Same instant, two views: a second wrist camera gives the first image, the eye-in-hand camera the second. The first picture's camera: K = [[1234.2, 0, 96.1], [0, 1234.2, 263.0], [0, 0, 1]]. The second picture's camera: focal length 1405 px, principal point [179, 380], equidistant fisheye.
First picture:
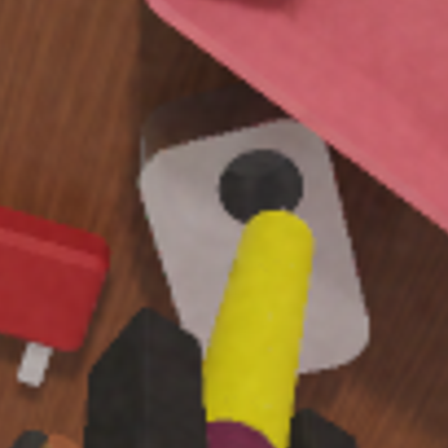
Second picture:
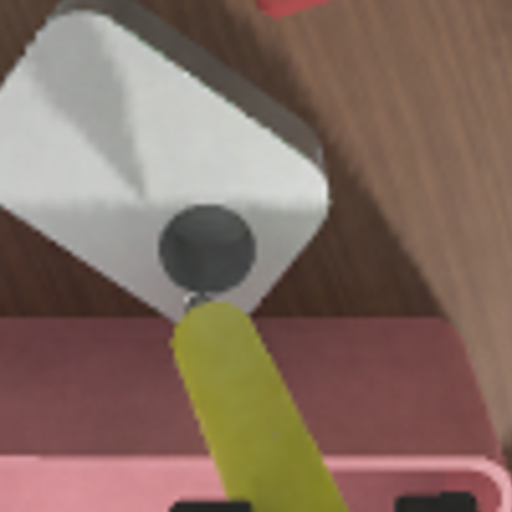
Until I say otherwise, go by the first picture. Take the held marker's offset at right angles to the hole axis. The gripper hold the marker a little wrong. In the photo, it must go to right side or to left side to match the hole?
Left side
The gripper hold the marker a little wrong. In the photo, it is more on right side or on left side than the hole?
Right side
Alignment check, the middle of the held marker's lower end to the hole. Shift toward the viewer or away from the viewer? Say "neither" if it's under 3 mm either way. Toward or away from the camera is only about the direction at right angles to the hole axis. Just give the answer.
neither
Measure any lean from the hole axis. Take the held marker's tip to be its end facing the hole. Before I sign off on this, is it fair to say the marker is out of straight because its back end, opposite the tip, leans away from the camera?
No
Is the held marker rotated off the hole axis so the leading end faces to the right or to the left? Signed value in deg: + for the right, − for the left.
7.4
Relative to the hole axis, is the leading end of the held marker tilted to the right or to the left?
right
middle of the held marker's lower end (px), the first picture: [284, 210]
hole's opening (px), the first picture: [260, 188]
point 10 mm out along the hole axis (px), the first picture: [263, 207]
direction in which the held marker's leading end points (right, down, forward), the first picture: [0.21, -0.36, 0.91]
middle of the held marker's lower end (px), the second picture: [193, 295]
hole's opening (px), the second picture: [207, 250]
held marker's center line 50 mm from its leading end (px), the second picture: [244, 410]
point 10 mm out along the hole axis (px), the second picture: [206, 268]
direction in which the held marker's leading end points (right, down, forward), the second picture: [-0.15, -0.42, 0.89]
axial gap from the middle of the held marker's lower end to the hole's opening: 14.7 mm
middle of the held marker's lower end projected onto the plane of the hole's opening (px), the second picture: [196, 267]
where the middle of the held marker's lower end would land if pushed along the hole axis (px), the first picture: [279, 182]
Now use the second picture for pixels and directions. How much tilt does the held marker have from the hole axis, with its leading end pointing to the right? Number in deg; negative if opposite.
-10.9
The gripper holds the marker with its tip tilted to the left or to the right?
The tip is tilted to the left.
